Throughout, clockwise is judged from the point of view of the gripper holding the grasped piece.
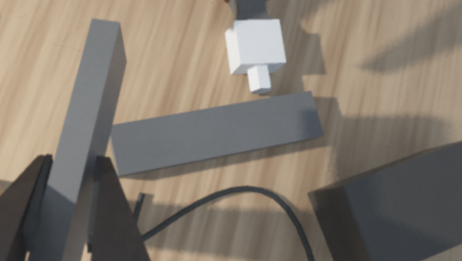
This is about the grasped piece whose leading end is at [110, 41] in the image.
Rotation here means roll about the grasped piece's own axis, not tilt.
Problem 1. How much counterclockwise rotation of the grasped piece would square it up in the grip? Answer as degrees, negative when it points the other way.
-6
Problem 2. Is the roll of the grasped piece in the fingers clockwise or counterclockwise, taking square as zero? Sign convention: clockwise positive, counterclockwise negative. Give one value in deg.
-6
